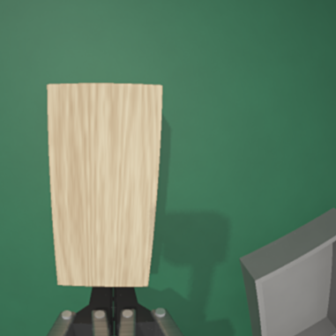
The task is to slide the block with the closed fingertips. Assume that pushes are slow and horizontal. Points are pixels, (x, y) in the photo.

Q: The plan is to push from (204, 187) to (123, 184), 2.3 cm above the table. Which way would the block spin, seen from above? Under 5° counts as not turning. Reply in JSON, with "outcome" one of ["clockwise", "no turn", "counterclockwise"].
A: {"outcome": "no turn"}
